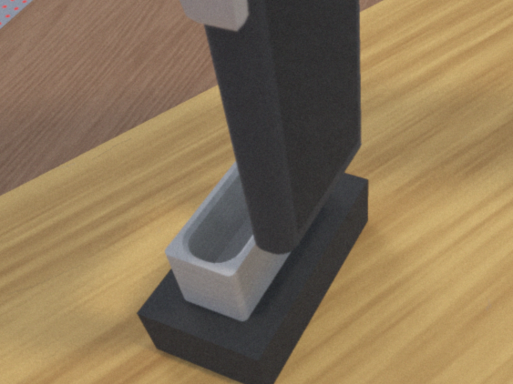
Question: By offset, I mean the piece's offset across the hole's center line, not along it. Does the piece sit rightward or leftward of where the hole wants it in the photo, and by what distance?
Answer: Rightward, 20.1 mm
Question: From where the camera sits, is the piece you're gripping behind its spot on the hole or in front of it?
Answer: In front
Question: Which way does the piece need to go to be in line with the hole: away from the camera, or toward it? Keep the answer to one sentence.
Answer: It needs to go away from the camera.
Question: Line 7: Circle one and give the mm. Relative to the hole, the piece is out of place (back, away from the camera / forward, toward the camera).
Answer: Forward, toward the camera, 15.1 mm
